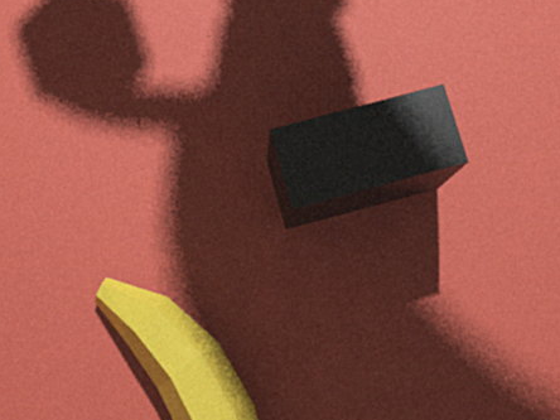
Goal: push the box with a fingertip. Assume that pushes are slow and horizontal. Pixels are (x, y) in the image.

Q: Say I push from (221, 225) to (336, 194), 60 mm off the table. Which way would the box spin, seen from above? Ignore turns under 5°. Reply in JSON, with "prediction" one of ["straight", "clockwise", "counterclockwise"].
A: {"prediction": "counterclockwise"}
